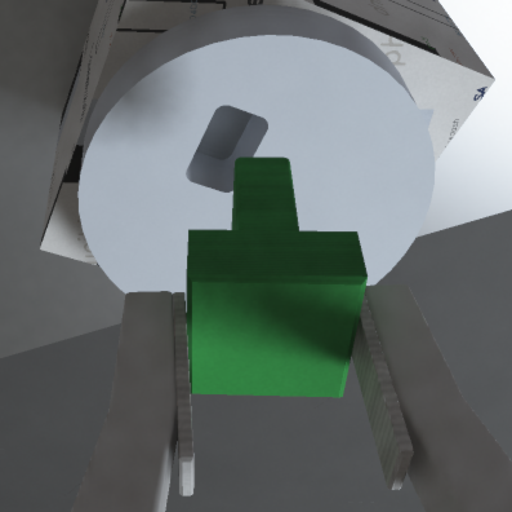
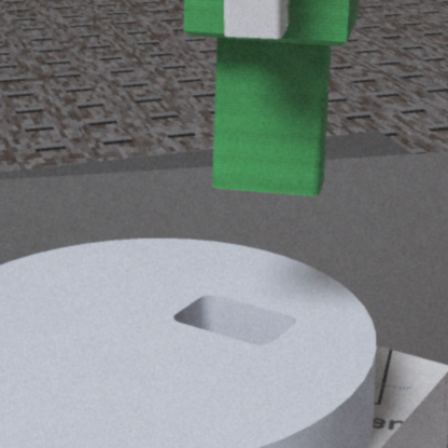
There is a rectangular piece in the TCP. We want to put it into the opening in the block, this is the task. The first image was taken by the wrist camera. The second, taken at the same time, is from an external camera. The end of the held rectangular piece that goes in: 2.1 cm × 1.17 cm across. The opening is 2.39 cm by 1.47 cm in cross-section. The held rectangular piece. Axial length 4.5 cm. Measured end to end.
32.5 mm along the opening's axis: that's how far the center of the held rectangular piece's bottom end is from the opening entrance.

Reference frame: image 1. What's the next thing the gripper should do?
Swing the rectangular piece's tail end 4° right and 2° farther from the camera, pivoting on its tip. Turn it 23° clockwise, as seen from its tail end. Shift the rectangular piece 0.0059 m left and 0.0067 m farther from the camera. Then slide it straight in.
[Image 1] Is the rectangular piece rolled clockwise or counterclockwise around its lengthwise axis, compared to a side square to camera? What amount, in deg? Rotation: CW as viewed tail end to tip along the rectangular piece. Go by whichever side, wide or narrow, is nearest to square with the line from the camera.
7° clockwise
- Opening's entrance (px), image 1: (226, 150)
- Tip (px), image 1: (259, 199)
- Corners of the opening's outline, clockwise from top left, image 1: (219, 101), (272, 120), (232, 195), (182, 179)
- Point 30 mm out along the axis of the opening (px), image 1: (236, 221)
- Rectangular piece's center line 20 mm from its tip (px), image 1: (263, 255)
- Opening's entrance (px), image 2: (234, 318)
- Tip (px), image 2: (268, 183)
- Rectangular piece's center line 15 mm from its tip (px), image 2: (272, 109)
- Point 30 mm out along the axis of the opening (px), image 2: (234, 185)
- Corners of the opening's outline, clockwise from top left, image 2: (167, 319), (206, 292), (301, 318), (265, 347)
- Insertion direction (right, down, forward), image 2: [-0.02, 0.95, 0.31]
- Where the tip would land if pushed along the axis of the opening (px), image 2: (267, 331)
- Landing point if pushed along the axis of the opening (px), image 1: (245, 123)
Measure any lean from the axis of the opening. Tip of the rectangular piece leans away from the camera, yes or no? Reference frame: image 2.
No
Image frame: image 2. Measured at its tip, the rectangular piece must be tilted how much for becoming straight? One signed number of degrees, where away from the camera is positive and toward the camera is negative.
+4°
